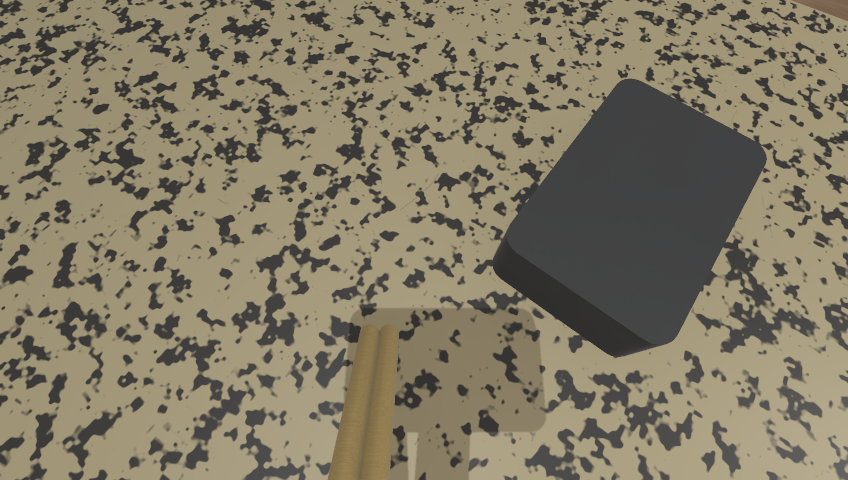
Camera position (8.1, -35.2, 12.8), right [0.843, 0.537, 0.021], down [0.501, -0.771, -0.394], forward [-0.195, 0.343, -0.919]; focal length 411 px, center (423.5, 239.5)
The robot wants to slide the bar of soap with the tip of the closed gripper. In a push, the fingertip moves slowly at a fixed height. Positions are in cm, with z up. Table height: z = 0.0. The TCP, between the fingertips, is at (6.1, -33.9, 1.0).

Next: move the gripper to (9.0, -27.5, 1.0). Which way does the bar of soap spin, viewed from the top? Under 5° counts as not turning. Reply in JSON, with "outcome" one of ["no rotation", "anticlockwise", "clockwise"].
{"outcome": "clockwise"}

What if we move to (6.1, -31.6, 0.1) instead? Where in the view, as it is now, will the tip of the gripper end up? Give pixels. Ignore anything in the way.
(422, 277)

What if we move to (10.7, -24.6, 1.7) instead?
(659, 162)

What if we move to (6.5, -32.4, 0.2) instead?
(421, 304)

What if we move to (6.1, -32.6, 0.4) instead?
(406, 301)

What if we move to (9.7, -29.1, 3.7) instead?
(604, 226)
